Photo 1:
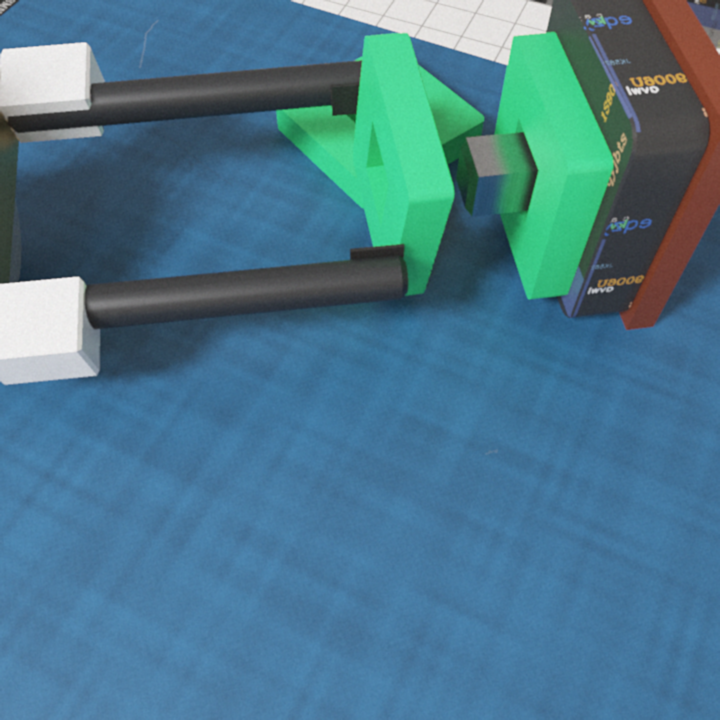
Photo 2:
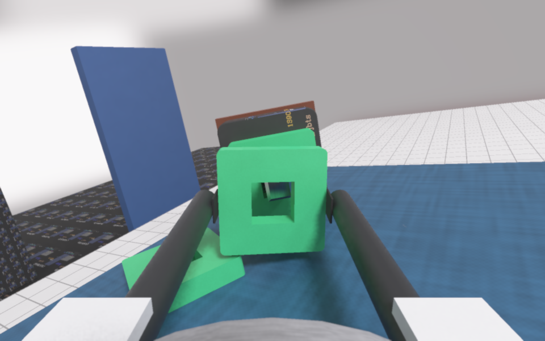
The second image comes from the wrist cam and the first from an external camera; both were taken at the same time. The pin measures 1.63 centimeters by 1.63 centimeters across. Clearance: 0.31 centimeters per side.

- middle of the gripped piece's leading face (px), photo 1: (415, 170)
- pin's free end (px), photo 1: (462, 178)
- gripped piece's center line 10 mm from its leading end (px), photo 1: (383, 174)
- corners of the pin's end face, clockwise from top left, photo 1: (460, 148), (469, 177), (464, 207), (456, 178)
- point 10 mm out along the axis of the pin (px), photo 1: (429, 181)
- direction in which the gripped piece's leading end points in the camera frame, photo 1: [0.98, -0.15, 0.15]
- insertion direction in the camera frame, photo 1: [0.99, -0.12, 0.08]
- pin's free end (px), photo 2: (279, 187)
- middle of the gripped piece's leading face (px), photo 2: (271, 196)
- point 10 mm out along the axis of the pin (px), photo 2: (280, 192)
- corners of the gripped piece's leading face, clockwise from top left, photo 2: (218, 147), (321, 145), (319, 241), (222, 245)
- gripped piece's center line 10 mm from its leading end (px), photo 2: (272, 202)
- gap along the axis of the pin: 13.1 mm
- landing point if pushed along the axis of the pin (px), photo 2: (270, 189)
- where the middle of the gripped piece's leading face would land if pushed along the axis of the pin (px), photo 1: (458, 166)

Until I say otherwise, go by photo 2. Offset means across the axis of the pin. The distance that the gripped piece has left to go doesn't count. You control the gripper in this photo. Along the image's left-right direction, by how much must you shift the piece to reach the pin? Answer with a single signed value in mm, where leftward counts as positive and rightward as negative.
-5.5 mm

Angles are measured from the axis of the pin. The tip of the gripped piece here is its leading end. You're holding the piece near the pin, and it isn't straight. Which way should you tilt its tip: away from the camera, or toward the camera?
toward

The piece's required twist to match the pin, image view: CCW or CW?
CCW

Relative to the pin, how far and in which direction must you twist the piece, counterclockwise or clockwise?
Twist it 10° counterclockwise.

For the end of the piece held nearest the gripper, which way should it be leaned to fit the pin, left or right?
left

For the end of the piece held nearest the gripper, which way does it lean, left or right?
right

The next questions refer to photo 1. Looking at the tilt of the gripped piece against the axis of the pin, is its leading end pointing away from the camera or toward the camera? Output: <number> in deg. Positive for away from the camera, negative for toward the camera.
4
